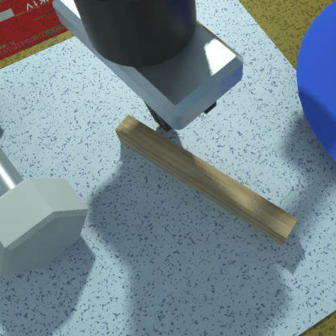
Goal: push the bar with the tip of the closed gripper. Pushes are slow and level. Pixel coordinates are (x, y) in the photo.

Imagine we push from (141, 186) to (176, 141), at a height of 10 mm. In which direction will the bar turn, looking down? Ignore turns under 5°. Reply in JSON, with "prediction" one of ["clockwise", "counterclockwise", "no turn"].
{"prediction": "clockwise"}
